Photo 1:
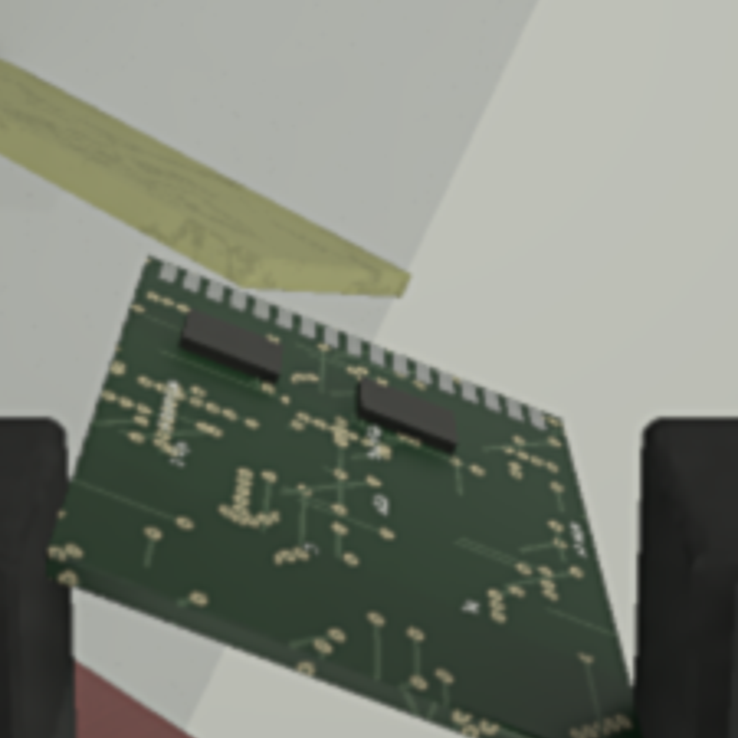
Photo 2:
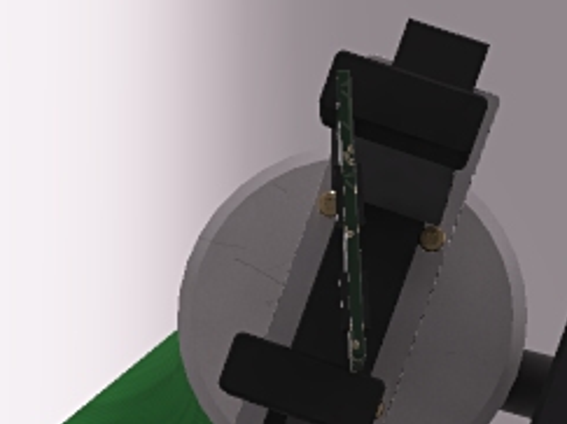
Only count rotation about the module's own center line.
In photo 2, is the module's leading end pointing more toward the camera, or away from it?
Toward
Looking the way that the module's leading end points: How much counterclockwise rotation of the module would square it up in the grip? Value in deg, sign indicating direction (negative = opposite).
23
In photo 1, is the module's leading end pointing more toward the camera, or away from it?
Away
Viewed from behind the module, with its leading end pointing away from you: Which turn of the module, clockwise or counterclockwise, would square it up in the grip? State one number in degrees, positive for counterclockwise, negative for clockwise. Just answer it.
23
